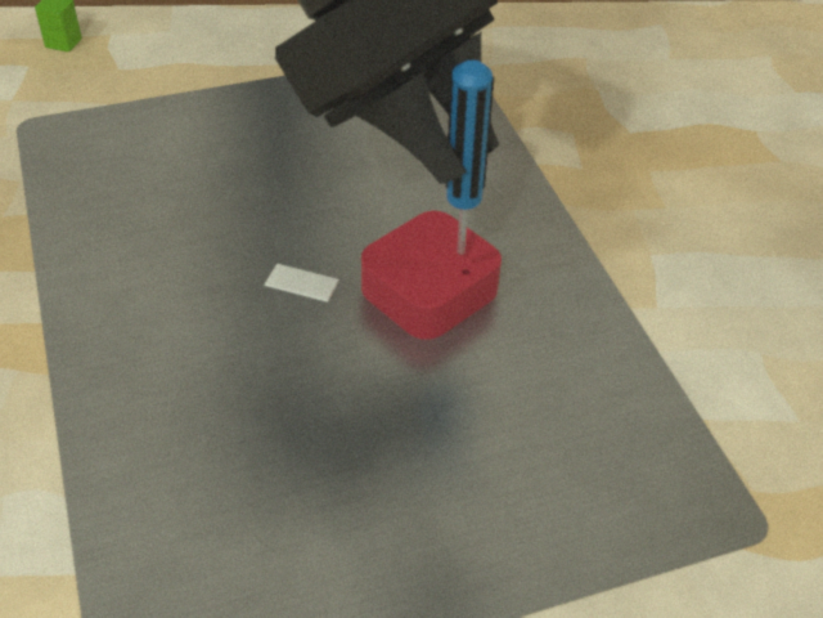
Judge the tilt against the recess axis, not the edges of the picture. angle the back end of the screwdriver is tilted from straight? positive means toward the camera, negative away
+5°

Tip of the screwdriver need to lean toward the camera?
Yes

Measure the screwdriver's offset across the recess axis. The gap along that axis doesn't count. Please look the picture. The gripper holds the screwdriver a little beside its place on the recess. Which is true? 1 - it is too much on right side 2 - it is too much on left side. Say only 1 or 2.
2

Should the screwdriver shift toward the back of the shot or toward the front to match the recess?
Toward the front
